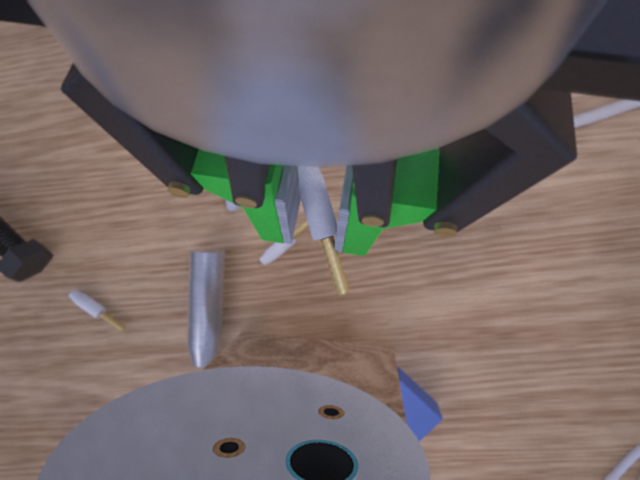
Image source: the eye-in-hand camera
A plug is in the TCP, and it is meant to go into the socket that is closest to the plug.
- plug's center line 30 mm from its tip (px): (314, 195)
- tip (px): (343, 293)
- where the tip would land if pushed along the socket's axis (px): (335, 409)
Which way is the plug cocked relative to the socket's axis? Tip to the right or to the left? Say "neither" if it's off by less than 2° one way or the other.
right
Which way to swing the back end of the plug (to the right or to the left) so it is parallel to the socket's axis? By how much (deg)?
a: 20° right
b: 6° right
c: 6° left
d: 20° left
a
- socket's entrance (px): (331, 412)
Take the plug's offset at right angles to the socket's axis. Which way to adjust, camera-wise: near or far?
Near.
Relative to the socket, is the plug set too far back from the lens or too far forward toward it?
Too far back from the lens, 1.9 mm.
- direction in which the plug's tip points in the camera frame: [0.29, 0.95, 0.14]
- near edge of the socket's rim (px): (331, 416)
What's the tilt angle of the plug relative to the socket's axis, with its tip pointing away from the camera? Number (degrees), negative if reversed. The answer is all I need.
+6
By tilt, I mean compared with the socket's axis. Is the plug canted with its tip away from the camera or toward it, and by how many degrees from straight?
Tip away from the camera, 6°
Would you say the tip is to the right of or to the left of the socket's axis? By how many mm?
right, 1.0 mm
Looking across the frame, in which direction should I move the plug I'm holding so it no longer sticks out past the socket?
To the left.
